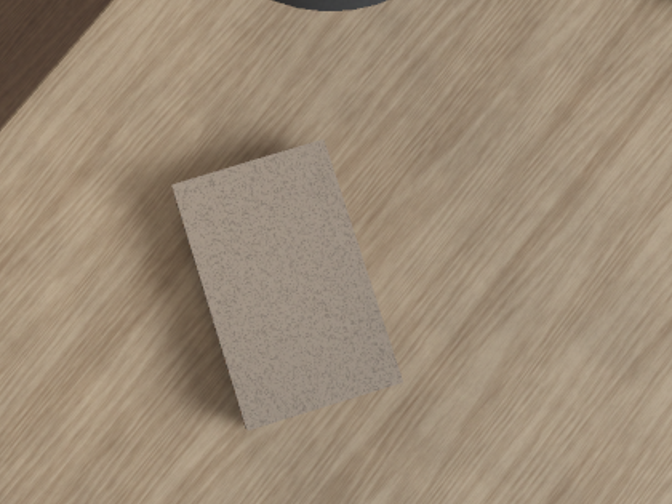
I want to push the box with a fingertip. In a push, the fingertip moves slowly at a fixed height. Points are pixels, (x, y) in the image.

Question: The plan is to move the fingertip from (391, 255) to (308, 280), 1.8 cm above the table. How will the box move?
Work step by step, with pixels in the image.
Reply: In the image, it goes mostly left.
The center of mass is at (283, 285).
The push's line passes through the center of mass.
Pushing left, through the center of mass, slides it with almost no turn.
Answer: It slides along with almost no turn.
